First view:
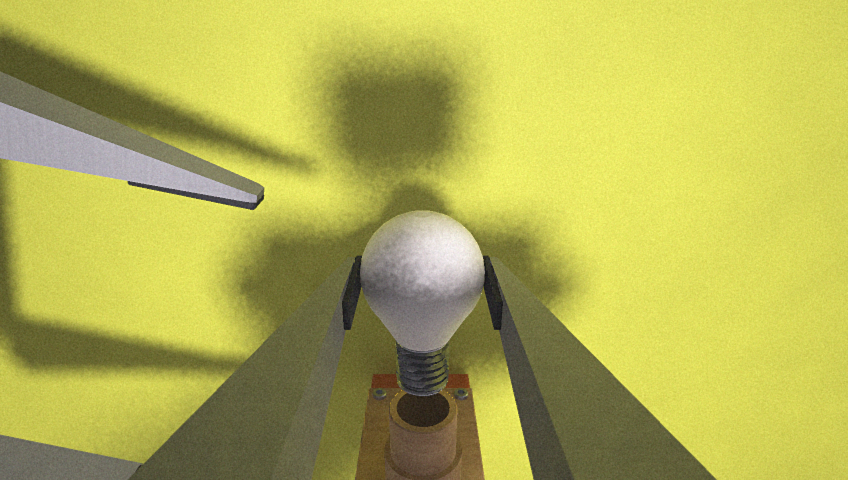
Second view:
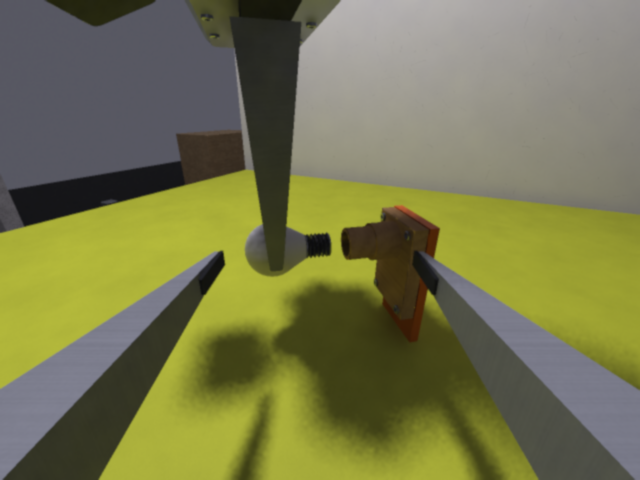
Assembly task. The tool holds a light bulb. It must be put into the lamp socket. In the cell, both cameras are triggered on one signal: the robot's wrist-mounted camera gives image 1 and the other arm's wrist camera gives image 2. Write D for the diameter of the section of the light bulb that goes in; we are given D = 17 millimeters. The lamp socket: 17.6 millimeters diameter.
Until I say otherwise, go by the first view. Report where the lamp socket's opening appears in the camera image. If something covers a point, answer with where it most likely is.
[423, 407]
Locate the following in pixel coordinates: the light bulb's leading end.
[422, 379]
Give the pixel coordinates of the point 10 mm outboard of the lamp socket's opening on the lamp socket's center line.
[423, 382]
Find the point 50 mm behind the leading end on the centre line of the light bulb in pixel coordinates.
[422, 234]
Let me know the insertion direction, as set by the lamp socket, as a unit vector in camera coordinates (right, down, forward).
[0.00, 0.92, 0.38]
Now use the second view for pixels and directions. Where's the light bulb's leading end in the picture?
[328, 244]
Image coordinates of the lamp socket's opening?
[345, 243]
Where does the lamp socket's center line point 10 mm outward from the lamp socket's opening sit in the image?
[331, 245]
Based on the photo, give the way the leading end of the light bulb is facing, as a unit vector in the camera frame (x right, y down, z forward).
[0.97, -0.09, 0.21]
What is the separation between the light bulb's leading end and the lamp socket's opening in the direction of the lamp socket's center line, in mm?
12.2 mm
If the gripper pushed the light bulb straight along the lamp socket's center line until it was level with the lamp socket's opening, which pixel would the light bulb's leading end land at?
[345, 242]
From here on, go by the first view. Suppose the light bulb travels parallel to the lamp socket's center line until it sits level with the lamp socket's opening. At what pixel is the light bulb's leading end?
[422, 409]
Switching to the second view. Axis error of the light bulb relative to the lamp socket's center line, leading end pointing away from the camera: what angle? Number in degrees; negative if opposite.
0.0
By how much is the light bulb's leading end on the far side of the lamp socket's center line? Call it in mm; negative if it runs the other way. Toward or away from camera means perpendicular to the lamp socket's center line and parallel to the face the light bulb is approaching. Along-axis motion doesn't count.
-0.7
